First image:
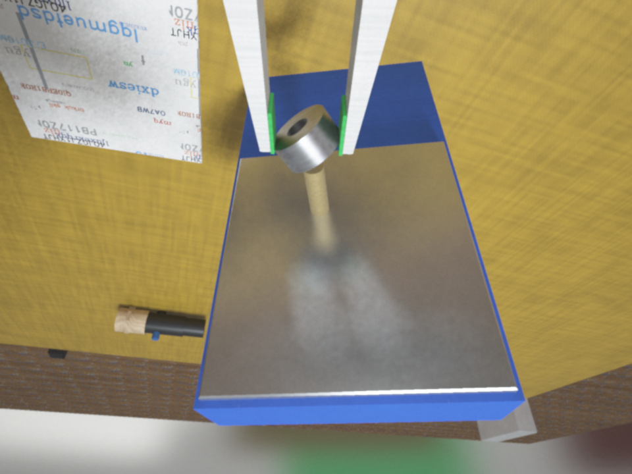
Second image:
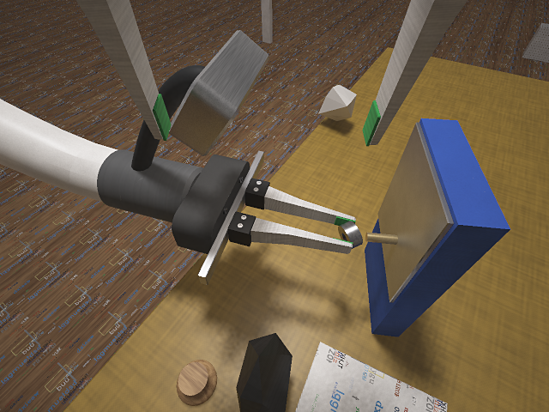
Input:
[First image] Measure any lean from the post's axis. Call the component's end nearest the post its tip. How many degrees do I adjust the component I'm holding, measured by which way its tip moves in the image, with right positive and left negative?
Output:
-27°
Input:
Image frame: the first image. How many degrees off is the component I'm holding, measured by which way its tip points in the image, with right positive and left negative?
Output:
27°
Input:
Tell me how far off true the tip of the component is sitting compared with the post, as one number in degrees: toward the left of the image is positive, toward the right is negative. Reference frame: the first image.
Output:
-27°
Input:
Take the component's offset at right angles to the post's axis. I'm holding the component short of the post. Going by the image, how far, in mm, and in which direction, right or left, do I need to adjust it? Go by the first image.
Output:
2 mm, left
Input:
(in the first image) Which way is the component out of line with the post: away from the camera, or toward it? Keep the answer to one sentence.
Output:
It is out of line toward the camera.
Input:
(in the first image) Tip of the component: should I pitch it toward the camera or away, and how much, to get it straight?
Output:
Away, 14°
